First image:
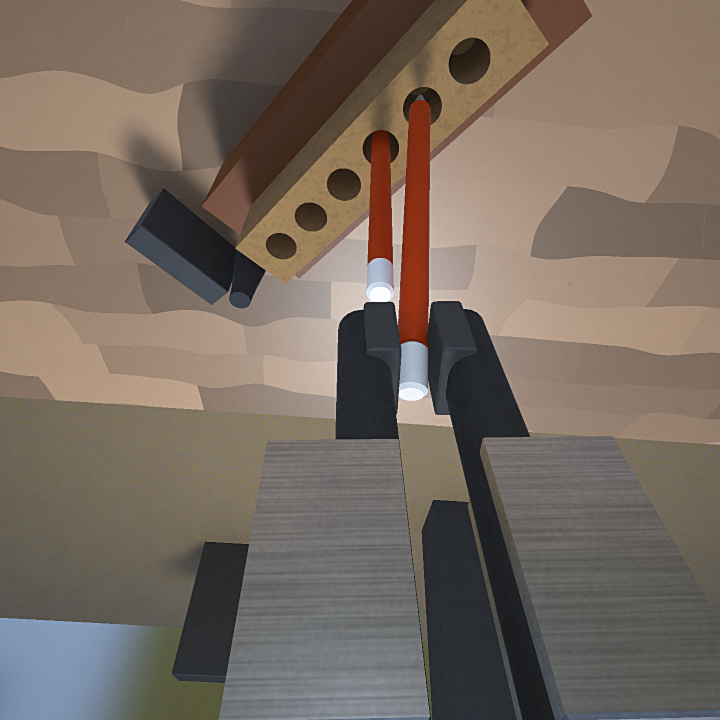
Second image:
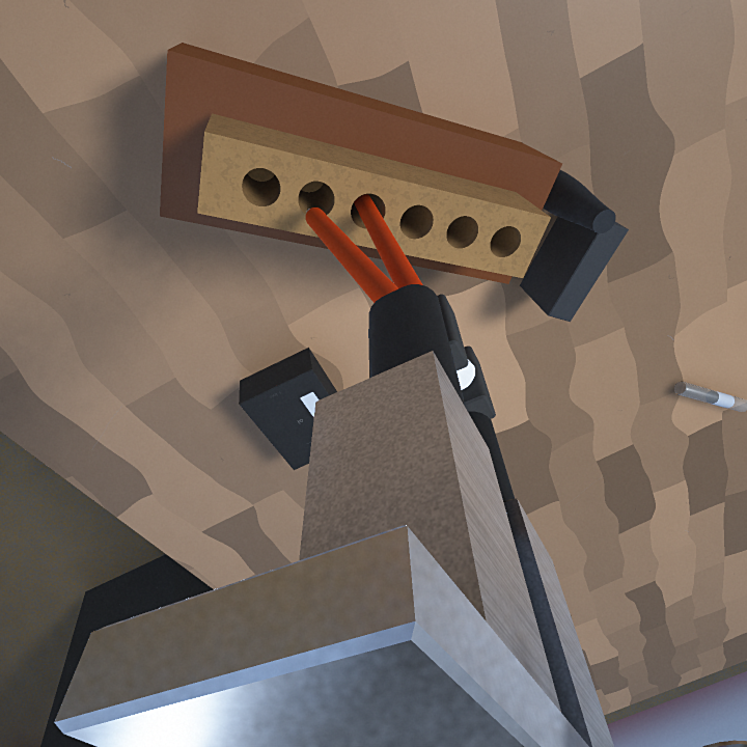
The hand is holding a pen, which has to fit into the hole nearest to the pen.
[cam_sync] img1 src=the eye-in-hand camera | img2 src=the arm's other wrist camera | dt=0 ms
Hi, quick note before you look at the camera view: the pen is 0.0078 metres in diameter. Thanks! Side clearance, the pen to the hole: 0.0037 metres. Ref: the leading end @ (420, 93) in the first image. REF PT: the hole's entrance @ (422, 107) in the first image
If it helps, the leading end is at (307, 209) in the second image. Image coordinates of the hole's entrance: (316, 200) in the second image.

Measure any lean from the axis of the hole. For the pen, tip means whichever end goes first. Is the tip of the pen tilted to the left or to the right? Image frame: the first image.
The tip is tilted to the right.
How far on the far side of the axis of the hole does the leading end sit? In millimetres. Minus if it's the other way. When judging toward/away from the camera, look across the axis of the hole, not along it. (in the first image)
-5.3
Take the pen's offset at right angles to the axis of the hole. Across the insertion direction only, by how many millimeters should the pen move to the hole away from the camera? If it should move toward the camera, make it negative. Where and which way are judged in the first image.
+5.3 mm
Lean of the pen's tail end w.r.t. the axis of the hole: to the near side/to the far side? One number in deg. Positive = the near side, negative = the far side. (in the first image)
-8
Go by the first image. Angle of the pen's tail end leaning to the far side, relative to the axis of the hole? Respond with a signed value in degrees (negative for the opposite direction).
8
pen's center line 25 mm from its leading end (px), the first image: (419, 130)
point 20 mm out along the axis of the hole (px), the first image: (425, 128)
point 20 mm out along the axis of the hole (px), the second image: (321, 215)
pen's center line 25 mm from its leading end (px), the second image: (324, 227)
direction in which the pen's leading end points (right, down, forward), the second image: [-0.35, -0.52, 0.78]
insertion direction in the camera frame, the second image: [-0.18, -0.58, 0.80]
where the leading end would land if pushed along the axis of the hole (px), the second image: (307, 209)
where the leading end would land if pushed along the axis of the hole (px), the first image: (420, 93)
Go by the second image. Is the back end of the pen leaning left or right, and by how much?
Right, 10°
